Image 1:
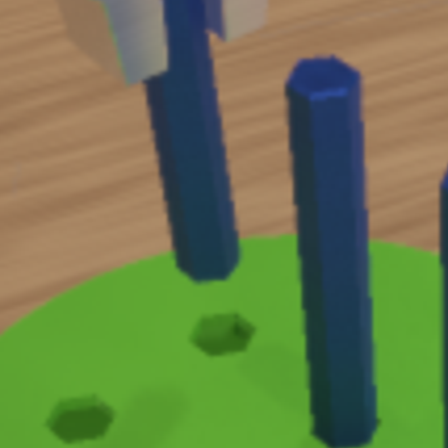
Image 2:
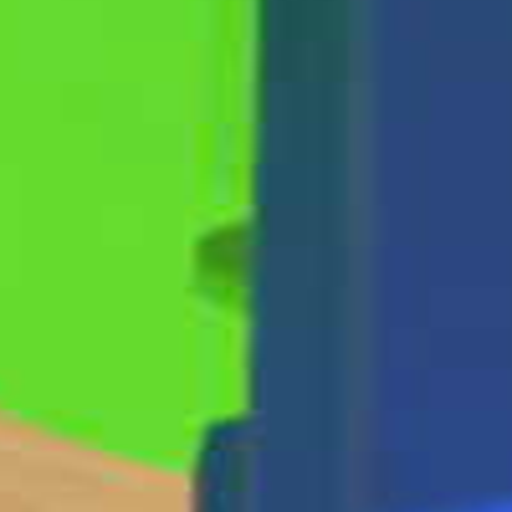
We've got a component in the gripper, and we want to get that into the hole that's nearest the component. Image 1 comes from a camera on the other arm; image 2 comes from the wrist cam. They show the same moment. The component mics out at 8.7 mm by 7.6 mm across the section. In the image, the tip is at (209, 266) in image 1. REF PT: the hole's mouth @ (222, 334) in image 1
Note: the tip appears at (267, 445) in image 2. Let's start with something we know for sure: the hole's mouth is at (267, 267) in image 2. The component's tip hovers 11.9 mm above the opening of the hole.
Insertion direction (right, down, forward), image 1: [-0.03, 0.69, 0.72]
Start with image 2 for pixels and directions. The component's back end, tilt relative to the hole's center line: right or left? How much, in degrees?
1° right
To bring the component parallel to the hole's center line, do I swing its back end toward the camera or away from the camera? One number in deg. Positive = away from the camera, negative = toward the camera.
-2
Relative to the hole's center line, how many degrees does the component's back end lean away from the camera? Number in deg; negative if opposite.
2
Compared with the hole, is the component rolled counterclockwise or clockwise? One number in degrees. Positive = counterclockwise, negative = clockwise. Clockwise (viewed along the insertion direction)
-3
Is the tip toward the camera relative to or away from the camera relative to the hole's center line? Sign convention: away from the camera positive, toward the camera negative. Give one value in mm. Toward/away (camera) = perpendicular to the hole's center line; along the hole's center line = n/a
0.7
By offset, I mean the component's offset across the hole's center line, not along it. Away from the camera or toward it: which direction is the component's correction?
Toward the camera.
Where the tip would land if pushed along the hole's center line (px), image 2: (271, 275)
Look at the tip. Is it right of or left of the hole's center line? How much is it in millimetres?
0.2 mm right
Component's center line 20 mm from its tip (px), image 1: (189, 143)
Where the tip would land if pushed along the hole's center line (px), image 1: (217, 332)
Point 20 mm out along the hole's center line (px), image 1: (208, 220)
